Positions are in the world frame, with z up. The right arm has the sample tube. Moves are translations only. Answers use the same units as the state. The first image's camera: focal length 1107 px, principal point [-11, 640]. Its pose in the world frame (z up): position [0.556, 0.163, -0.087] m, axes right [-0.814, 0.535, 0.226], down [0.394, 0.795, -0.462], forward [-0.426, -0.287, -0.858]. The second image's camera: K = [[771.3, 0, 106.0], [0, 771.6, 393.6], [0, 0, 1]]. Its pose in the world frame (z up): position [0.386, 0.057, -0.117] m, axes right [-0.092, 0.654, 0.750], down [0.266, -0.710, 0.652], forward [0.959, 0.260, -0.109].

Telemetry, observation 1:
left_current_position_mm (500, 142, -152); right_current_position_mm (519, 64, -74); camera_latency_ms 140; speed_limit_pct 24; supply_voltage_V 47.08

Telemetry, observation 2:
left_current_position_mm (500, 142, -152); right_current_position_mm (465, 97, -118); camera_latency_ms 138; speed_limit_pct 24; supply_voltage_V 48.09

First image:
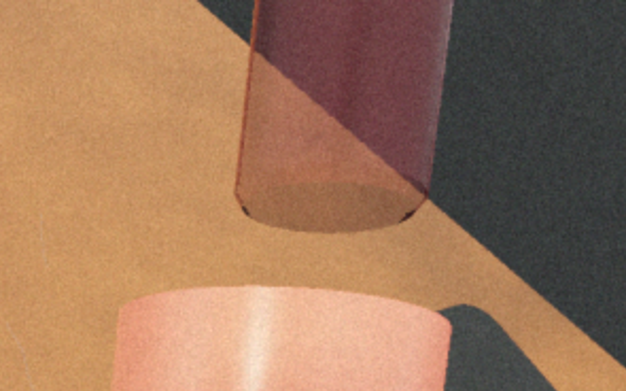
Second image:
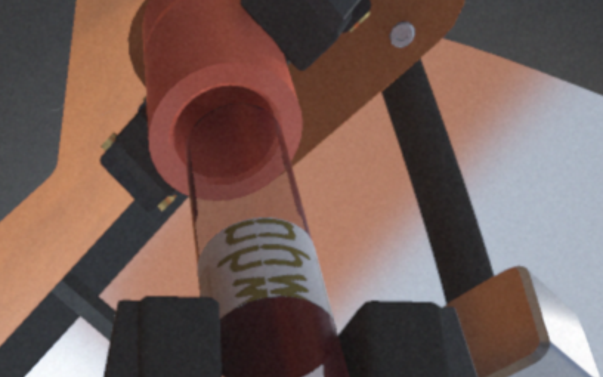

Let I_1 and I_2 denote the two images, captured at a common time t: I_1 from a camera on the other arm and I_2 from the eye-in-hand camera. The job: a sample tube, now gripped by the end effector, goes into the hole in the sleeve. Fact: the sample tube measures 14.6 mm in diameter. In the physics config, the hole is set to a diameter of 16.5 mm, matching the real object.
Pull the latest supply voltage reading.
48.09 V
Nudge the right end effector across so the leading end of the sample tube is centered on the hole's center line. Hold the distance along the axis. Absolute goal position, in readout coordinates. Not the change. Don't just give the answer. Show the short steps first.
Now at (465, 97, -118)
Move by (4, -1, 2)
x: 465 + 4 = 469
y: 97 - 1 = 96
z: -118 + 2 = -116
=> (469, 96, -116)
